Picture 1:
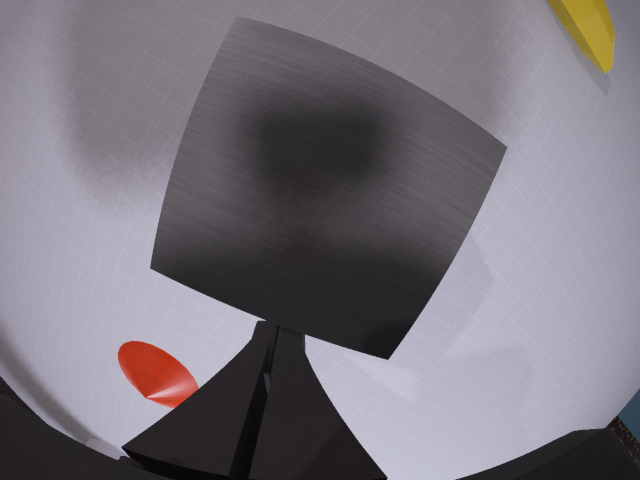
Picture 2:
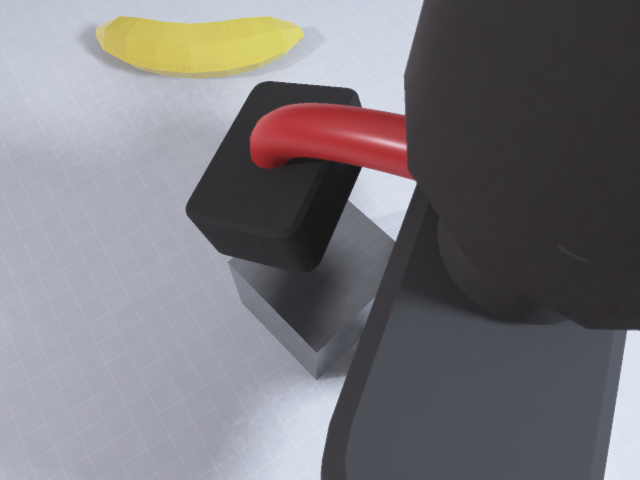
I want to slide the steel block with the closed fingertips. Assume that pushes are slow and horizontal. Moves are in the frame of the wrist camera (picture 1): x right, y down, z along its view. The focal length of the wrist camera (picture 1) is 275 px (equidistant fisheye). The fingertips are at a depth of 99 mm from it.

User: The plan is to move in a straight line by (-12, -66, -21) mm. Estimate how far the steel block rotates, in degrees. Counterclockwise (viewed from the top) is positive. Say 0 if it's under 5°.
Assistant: -38
